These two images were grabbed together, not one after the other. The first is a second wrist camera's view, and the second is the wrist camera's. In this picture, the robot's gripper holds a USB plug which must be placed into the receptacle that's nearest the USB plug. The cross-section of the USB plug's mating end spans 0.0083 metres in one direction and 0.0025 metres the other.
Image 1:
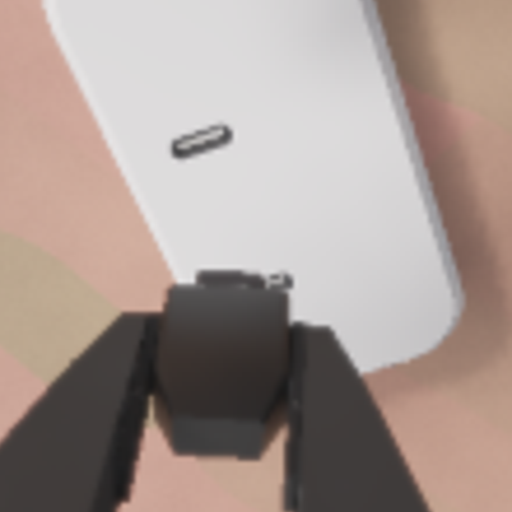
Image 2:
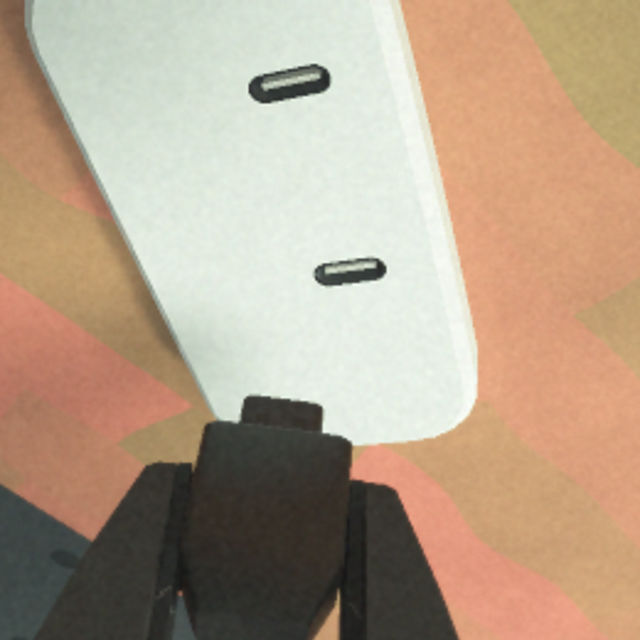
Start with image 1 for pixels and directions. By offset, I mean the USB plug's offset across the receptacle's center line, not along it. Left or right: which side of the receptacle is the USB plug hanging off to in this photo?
right
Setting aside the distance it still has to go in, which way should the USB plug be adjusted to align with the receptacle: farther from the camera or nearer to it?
Nearer
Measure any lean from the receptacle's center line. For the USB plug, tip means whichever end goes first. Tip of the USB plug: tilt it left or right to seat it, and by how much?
Left by 4°
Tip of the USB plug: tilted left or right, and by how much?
Right by 4°
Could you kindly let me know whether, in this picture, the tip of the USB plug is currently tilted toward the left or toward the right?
The tip is tilted toward the right.
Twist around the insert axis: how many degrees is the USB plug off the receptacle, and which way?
22°, clockwise
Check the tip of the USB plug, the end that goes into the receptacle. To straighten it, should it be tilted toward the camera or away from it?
Away from it
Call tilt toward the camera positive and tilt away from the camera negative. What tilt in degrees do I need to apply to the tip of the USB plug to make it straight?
-2°
